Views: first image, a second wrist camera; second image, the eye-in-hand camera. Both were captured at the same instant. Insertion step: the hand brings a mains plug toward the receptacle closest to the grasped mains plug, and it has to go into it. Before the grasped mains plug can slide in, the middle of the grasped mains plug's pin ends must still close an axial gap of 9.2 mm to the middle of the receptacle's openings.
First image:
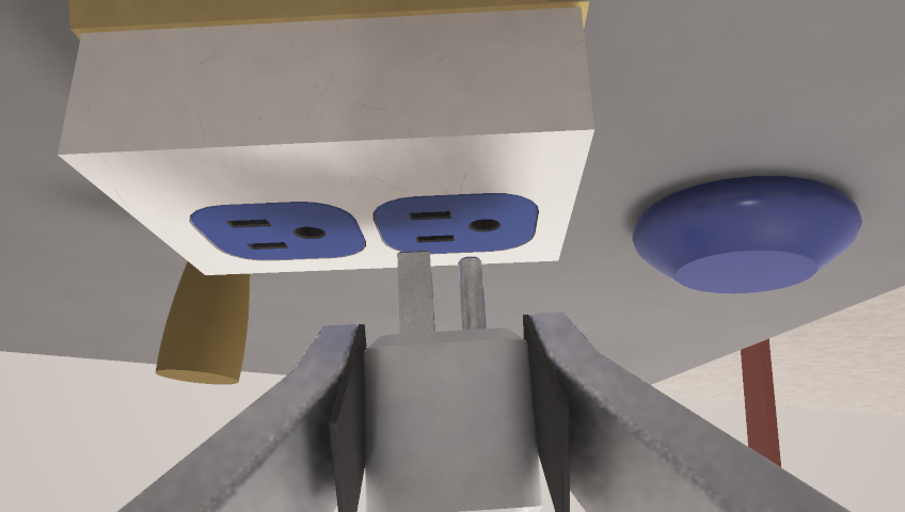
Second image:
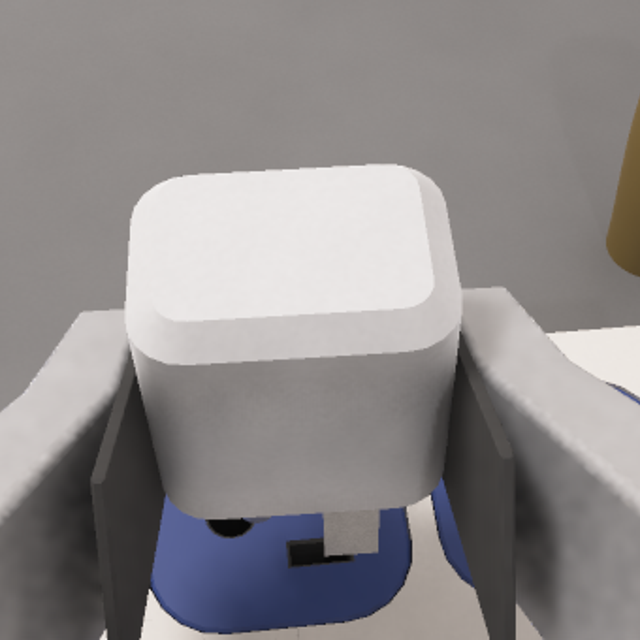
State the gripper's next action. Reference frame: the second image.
Tilt the mains plug's tail end 2° to the right, pivoting on its tip. Turn it 3° anticlockwise, as seen from its tail end. Shift the mains plug 3.7 mm to the left and 4.0 mm further from the camera. Then slide it straight in.
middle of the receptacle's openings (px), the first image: (456, 226)
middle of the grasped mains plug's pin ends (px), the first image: (440, 261)
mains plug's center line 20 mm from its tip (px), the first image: (446, 358)
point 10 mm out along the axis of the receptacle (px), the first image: (458, 271)
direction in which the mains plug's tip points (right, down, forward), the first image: [-0.06, -0.94, 0.33]
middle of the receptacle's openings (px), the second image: (275, 509)
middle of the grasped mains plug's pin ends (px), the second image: (305, 504)
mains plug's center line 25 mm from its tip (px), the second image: (298, 391)
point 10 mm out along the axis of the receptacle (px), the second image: (275, 471)
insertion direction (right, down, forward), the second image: [-0.02, 0.66, 0.75]
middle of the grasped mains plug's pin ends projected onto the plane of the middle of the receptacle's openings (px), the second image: (304, 537)
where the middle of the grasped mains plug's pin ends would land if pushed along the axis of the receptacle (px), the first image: (439, 219)
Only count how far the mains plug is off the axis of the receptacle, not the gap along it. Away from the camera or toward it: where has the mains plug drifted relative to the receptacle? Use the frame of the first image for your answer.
Toward it
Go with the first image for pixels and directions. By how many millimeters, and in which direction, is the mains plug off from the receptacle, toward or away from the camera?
4.2 mm toward the camera
